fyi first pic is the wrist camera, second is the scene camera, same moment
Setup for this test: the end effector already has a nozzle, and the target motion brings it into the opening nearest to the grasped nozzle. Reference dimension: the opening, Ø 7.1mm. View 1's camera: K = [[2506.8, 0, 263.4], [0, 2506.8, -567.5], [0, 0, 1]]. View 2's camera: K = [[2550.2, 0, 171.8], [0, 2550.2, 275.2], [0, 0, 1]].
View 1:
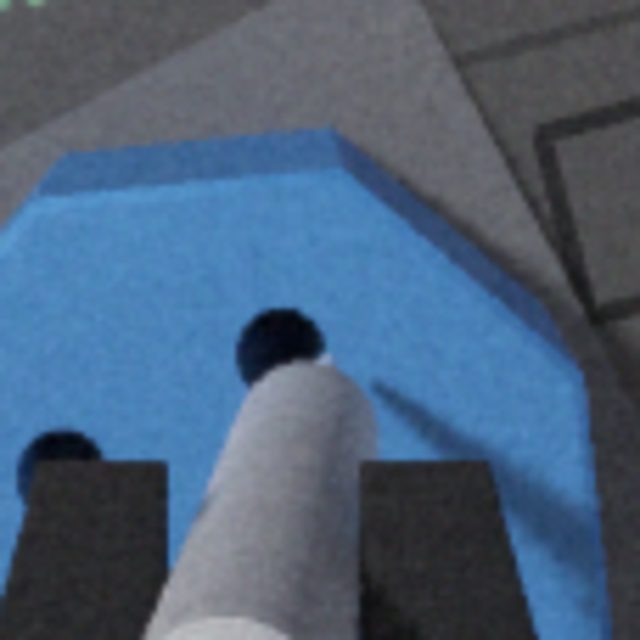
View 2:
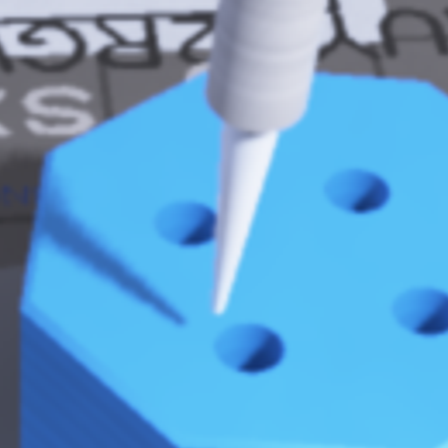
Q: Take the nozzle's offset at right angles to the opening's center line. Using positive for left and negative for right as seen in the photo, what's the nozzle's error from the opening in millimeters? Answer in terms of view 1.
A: -3.5 mm
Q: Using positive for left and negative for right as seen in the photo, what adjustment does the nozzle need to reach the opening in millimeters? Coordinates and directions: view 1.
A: +3.5 mm
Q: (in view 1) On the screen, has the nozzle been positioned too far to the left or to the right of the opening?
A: It has been positioned too far to the right.
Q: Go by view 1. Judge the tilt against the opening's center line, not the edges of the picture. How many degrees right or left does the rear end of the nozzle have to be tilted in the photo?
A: 4° right.
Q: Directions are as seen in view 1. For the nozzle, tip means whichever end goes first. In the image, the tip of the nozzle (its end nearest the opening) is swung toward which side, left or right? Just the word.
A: right
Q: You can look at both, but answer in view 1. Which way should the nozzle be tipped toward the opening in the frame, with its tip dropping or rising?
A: rising
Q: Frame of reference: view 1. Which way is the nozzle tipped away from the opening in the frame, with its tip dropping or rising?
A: dropping
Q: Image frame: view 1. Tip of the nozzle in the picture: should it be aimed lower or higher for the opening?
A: higher
